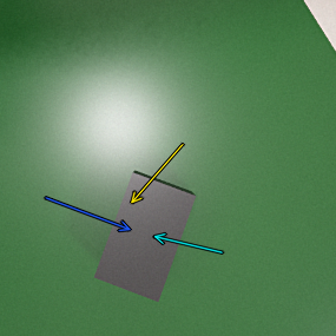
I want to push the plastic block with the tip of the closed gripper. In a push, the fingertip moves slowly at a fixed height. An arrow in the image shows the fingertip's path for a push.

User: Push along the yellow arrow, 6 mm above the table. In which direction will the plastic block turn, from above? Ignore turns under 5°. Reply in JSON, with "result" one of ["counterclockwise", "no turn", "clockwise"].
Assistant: {"result": "counterclockwise"}
